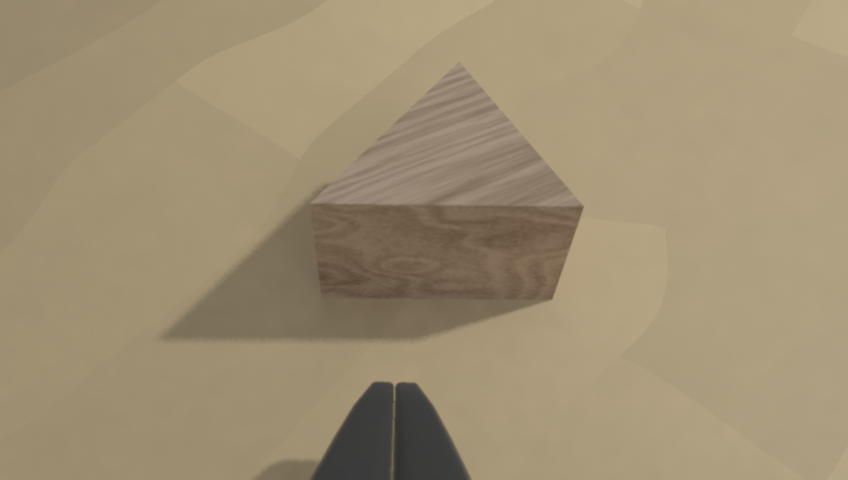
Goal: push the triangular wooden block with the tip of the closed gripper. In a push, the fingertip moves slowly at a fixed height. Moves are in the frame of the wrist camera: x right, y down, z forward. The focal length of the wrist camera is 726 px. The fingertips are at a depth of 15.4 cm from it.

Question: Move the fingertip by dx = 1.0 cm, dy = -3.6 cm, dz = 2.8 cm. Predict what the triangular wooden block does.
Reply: It slides along with almost no turn.

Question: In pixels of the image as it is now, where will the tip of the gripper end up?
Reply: [438, 231]

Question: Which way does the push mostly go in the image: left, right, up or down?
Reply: up

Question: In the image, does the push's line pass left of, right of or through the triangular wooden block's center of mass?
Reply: Through it

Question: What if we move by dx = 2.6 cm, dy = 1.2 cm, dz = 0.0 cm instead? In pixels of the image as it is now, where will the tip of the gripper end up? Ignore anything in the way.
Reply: [515, 456]
